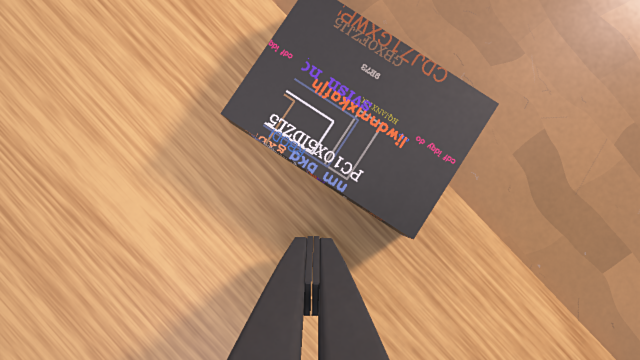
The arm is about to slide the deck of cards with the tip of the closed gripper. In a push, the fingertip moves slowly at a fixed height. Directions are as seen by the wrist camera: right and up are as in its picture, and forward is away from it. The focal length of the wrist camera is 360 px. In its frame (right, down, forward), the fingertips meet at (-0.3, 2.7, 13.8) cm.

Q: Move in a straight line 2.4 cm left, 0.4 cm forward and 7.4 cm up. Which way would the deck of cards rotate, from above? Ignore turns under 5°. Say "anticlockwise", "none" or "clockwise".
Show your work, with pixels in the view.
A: The push goes from (313, 250) to (252, 61).
In the view, it goes mostly up.
The center of mass is at (357, 114).
The push's line passes left of the center of mass.
Pushing up, left of the center of mass, turns it clockwise.
Answer: clockwise
